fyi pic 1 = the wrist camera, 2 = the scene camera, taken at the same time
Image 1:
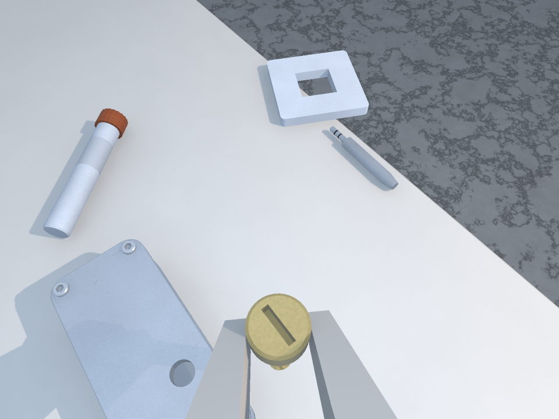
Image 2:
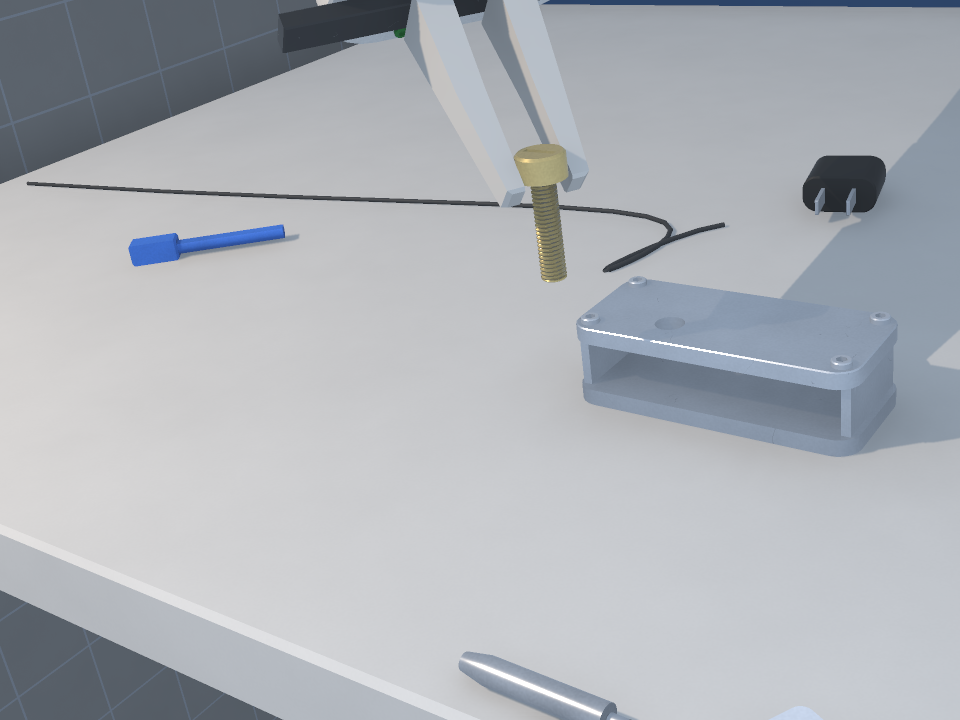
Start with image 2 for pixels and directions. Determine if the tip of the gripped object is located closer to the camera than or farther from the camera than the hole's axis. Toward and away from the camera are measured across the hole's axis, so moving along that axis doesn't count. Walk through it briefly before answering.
Image 2: tip at (554, 277), hole at (669, 323)
Image 1: tip at (279, 357), hole at (182, 372)
Let g be the gap along the axis, d the offset away from image 2's camera, and s the offset to the right in image 2
s ≈ -34.1 mm
In image 2 it looks 16.2 mm out along the axis: 0.9 g + 0.43 d + 0.02 s = 16.2
In image 1 it looks -18.5 mm across the axis (down is positive): 0.99 d + 0.15 s = -18.5
Solving: g = 25.2 mm, d = -13.5 mm
Final answer: Closer
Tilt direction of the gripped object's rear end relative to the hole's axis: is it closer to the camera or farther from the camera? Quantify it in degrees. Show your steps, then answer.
Tip at (554, 277)
30 mm back along its center line: (543, 183)
If it were straight, that would be at (544, 182)
The difference has a component of 0.1 px closer to the camera
At about 1.12 px/mm, that's 0.1 / 1.12 = 0.1 mm
Its rear end leans asin(0.1 / 30) = 0° that way
Final answer: 0°
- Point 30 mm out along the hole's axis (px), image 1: (159, 358)
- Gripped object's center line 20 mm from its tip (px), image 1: (279, 343)
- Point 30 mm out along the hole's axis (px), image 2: (663, 235)
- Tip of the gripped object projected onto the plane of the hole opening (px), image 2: (562, 351)
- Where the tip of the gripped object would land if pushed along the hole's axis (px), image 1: (280, 369)
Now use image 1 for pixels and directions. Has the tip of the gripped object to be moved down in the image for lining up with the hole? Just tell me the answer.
Yes
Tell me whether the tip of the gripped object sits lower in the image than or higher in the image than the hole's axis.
Higher
